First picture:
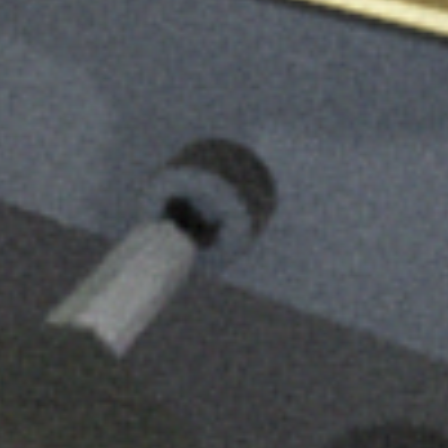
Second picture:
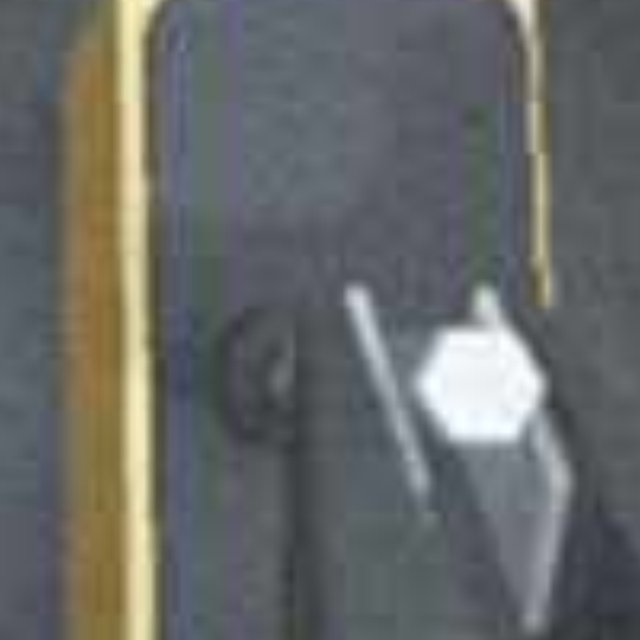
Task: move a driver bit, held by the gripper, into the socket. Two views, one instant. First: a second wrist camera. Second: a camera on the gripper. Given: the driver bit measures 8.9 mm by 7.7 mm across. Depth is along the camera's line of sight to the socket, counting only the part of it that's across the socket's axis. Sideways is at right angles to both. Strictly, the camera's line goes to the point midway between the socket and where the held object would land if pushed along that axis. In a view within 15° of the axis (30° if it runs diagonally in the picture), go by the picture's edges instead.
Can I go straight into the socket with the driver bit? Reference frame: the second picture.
Yes. It's lined up and straight, so guide it straight in.
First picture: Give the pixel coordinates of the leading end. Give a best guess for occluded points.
(164, 249)
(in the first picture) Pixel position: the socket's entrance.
(190, 221)
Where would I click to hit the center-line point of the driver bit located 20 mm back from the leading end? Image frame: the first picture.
(104, 314)
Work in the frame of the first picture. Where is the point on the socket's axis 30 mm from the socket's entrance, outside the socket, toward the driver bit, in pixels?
(103, 315)
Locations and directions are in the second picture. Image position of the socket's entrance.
(300, 381)
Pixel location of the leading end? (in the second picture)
(315, 380)
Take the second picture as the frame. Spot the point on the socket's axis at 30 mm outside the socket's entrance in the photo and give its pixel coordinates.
(361, 383)
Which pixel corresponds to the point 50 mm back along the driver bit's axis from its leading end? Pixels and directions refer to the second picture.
(440, 384)
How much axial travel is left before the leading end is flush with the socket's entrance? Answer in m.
0.0092 m
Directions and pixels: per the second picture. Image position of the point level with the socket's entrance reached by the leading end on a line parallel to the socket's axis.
(298, 380)
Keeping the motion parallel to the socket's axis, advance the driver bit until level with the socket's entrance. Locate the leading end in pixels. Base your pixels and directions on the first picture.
(189, 222)
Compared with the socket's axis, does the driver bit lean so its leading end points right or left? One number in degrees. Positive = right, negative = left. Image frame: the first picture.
0
